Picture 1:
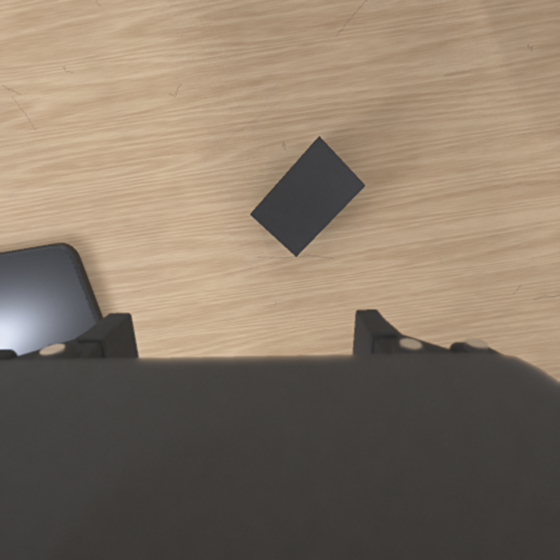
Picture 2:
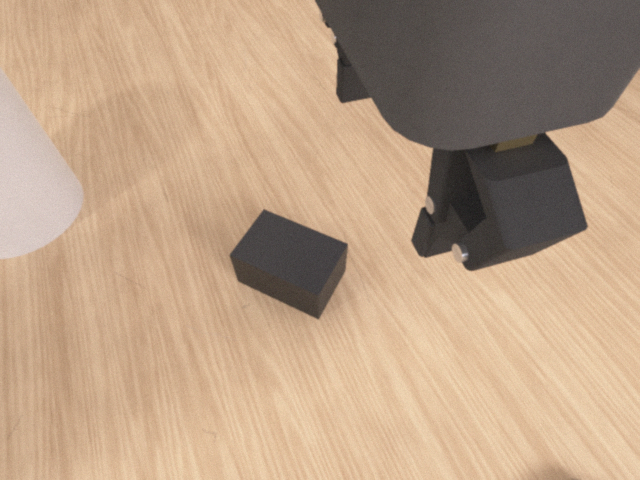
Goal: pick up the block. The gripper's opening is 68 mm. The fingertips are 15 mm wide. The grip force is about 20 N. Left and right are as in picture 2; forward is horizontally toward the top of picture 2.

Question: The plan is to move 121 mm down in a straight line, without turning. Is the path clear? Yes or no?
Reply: No
